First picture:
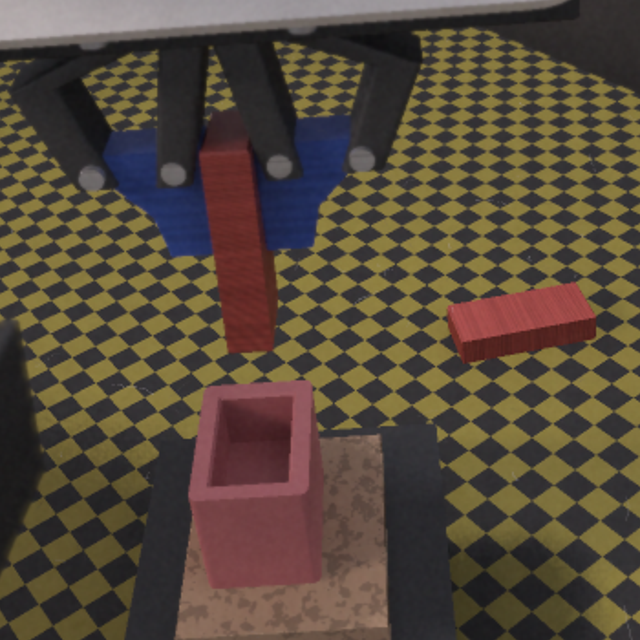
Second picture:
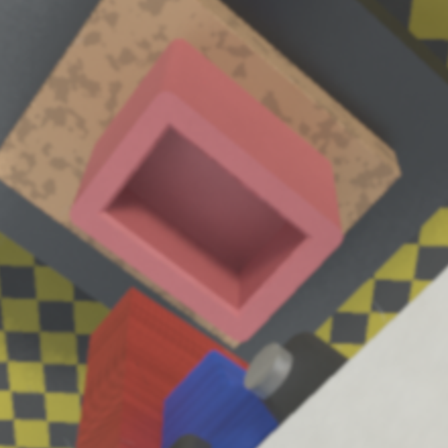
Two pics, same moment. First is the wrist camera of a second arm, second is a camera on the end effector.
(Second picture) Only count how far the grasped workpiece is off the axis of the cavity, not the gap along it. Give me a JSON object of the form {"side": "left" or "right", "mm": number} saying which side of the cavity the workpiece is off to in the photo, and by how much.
{"side": "left", "mm": 3}
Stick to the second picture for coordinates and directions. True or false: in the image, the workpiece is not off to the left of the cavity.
False
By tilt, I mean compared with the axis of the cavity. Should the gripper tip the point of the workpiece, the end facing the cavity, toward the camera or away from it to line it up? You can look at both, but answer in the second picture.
Away from it
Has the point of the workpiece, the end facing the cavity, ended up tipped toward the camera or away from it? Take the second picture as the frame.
Toward the camera
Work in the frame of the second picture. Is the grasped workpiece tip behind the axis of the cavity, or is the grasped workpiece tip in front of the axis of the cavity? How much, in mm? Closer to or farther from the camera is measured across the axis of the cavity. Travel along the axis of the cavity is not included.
Behind, 3 mm
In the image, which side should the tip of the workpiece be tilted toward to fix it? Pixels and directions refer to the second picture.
Right
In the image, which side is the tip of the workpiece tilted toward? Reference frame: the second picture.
Left
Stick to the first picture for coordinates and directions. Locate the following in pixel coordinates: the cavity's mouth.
(253, 437)
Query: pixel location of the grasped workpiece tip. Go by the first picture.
(254, 326)
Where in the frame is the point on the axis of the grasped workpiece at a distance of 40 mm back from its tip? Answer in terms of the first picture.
(231, 150)
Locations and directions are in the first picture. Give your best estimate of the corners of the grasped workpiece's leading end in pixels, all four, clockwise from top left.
(238, 303), (276, 301), (271, 351), (230, 353)
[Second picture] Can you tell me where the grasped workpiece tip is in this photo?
(171, 347)
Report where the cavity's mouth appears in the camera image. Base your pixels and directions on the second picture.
(205, 226)
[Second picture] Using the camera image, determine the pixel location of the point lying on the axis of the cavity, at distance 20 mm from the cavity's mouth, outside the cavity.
(199, 285)
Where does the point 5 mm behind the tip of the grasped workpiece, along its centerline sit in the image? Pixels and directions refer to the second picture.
(170, 369)
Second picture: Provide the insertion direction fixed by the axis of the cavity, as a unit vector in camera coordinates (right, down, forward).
[0.06, -0.60, 0.80]
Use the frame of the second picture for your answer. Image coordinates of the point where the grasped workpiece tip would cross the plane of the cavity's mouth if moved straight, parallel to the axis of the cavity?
(185, 244)
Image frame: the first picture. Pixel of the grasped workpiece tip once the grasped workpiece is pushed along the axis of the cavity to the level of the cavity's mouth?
(272, 437)
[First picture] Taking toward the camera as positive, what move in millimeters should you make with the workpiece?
-1 mm
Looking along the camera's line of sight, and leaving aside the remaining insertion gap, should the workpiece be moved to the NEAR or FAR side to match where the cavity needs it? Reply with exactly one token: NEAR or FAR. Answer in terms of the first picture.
FAR
